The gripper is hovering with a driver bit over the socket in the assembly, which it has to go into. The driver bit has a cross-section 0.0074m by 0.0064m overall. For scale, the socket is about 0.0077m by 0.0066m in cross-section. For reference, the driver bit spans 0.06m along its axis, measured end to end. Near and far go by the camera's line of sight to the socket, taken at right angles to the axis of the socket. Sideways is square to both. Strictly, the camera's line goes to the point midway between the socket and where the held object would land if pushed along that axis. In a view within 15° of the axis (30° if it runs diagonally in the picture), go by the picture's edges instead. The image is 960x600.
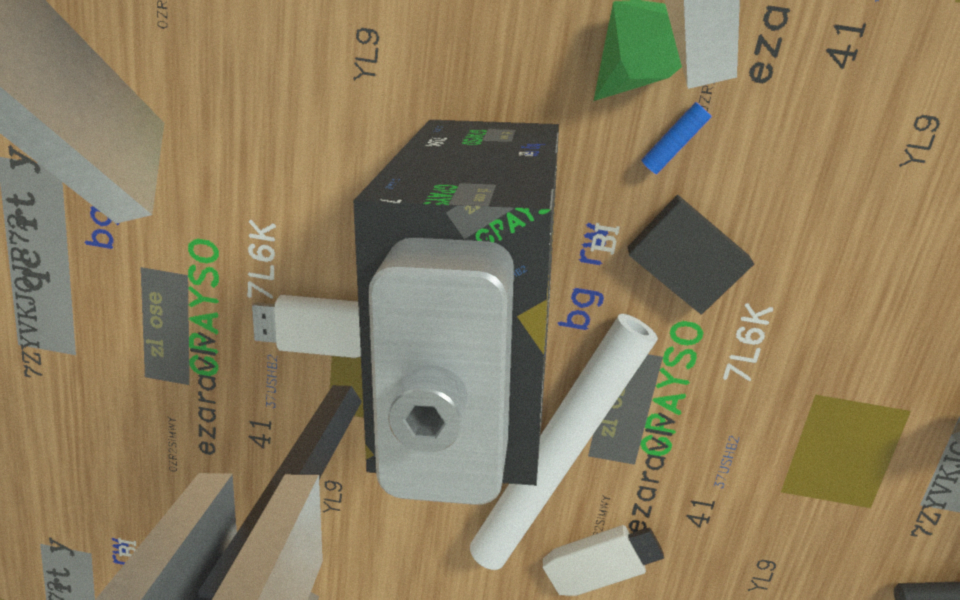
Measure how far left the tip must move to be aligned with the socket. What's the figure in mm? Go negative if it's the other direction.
-15.9
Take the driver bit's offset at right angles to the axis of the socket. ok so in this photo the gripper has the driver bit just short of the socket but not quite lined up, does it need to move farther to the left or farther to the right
farther to the right
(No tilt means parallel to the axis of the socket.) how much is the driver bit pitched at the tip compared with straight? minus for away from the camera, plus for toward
-4°
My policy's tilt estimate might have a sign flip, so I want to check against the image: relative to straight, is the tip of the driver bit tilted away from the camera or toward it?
The tip is tilted away from the camera.
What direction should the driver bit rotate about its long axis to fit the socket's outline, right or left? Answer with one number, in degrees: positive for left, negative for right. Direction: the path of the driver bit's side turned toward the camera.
-1
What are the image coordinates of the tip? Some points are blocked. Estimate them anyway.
(343, 399)
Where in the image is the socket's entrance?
(424, 422)
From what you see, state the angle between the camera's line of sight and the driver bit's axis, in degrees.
30
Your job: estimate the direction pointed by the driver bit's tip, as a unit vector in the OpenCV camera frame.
[0.10, -0.32, 0.94]
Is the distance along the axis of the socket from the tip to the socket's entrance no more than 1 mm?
yes
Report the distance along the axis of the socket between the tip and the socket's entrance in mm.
0.4 mm
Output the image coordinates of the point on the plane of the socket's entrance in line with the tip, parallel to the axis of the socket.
(344, 398)
